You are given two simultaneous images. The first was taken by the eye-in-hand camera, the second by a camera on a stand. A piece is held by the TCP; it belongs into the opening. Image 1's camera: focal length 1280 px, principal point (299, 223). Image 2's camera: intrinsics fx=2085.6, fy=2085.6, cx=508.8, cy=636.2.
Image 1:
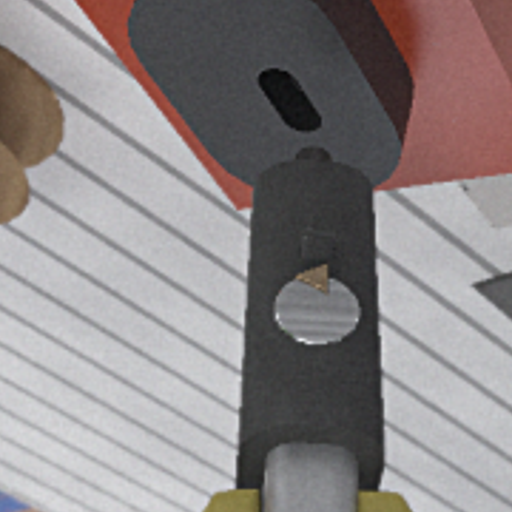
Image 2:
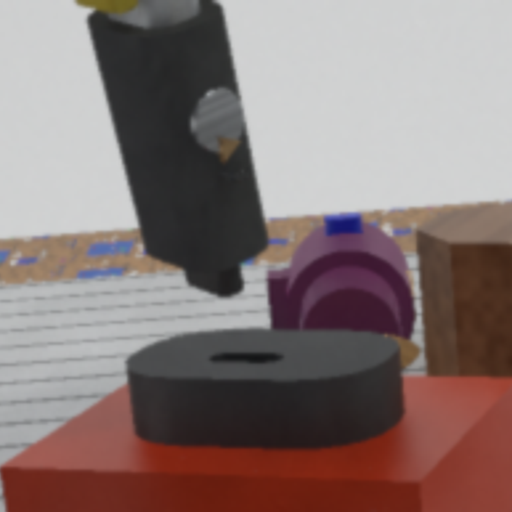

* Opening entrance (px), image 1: (290, 101)
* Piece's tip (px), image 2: (215, 285)
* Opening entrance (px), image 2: (246, 357)
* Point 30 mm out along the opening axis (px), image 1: (231, 300)
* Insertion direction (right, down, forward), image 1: [0.21, -0.79, 0.57]
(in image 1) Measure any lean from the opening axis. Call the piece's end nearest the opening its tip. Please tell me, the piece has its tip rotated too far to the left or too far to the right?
Too far to the left.
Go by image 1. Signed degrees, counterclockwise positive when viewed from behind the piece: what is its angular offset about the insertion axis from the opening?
-30
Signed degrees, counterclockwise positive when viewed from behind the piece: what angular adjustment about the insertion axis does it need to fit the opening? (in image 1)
+30
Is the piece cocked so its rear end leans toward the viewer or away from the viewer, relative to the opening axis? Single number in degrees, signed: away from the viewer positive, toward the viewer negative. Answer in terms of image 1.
-7
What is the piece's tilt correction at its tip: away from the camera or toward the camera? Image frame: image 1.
The tip needs 7° toward the camera.
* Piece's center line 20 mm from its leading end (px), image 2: (186, 155)
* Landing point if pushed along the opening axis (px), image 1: (331, 101)
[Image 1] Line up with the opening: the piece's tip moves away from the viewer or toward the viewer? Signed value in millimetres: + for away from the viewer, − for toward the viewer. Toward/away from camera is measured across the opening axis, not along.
2.1
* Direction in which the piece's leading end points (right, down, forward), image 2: [0.13, 0.81, 0.57]
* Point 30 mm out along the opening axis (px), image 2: (224, 155)
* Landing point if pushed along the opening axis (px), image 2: (225, 367)
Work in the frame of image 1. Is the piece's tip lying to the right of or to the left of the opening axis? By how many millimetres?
4.9 mm right
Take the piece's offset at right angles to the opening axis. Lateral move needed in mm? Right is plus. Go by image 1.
-4.9 mm
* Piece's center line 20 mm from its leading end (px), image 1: (309, 313)
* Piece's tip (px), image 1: (310, 177)
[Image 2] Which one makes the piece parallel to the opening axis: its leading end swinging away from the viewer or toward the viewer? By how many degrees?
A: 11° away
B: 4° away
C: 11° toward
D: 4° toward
C
